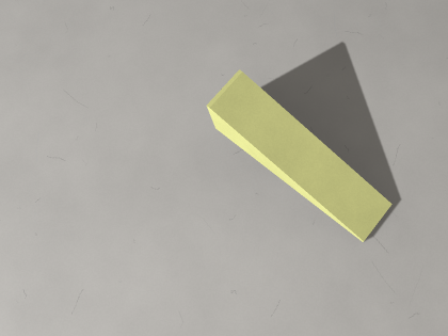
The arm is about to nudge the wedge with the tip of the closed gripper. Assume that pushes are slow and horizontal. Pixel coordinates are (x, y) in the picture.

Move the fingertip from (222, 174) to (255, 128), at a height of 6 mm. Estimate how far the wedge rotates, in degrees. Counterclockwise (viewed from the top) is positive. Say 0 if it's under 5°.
-20

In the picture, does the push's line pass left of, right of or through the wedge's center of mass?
Left of it

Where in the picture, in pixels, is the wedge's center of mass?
(281, 144)

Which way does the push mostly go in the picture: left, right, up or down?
up
